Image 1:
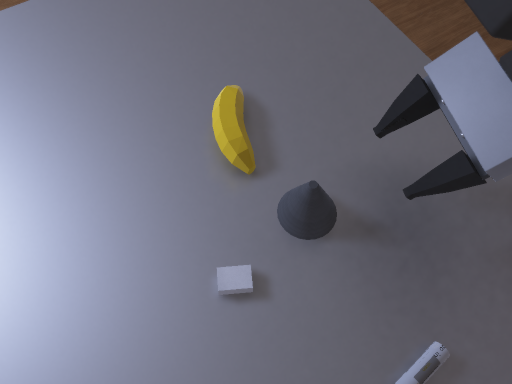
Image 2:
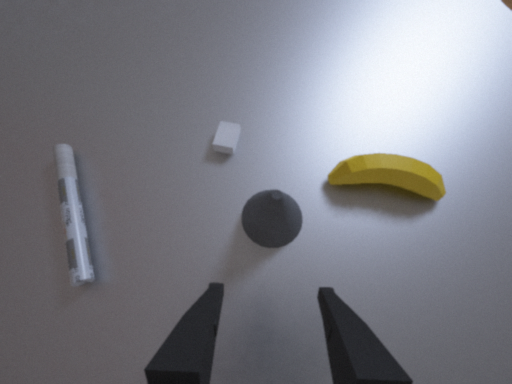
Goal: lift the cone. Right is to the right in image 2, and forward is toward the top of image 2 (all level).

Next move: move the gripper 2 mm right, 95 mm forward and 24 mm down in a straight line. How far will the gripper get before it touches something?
All the way
